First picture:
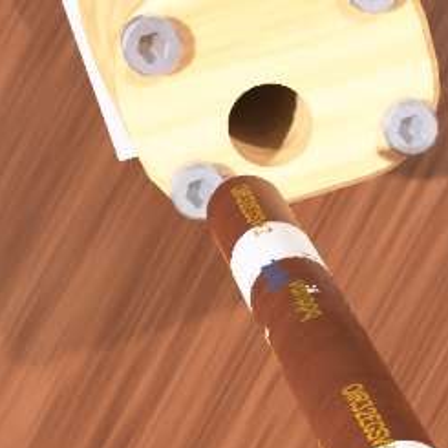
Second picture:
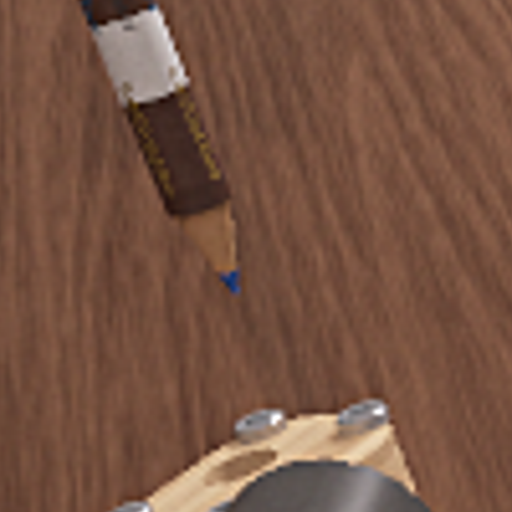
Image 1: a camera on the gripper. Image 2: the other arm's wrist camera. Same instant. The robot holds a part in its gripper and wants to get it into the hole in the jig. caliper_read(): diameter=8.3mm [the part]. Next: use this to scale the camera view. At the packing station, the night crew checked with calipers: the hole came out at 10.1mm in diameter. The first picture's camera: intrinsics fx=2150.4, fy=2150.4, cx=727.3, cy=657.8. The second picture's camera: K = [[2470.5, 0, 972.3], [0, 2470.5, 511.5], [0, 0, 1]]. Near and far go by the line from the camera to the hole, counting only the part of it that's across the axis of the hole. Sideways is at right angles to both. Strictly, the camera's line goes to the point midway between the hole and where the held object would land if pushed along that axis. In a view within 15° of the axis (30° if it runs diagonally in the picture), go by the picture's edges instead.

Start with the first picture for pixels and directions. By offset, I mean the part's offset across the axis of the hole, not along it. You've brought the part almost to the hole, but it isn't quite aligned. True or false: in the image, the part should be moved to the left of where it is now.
False
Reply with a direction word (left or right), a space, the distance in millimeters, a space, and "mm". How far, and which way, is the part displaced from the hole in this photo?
left 7.3 mm
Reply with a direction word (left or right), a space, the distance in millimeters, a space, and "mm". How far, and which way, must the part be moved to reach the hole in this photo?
right 7.3 mm
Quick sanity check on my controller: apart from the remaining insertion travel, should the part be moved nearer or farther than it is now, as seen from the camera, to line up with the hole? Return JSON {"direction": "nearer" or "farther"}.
{"direction": "farther"}
